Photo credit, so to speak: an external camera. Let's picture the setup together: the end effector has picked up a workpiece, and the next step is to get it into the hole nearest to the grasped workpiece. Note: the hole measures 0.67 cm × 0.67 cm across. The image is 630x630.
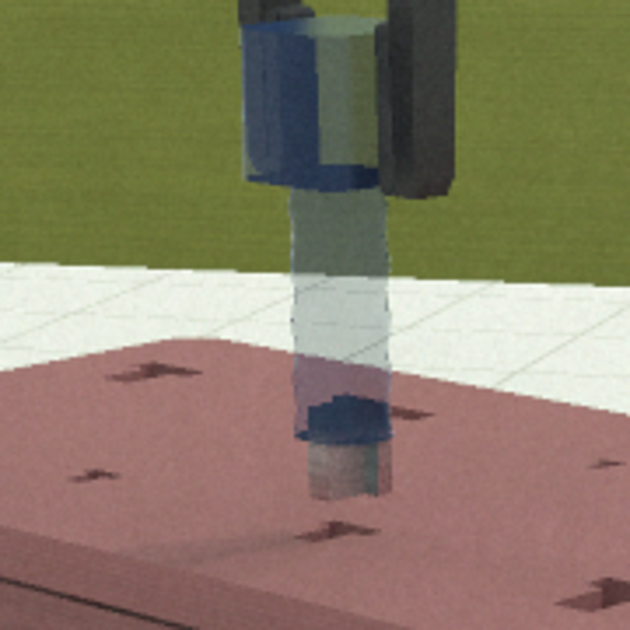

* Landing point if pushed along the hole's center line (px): (345, 532)
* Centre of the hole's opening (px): (332, 532)
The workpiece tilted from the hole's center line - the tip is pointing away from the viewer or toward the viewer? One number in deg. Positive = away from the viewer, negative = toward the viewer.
0
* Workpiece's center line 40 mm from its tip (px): (335, 59)
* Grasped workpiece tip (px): (344, 494)
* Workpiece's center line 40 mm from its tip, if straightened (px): (335, 59)
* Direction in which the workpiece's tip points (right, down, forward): [0.01, 1.00, 0.09]
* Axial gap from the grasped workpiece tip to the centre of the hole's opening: 0.0036 m
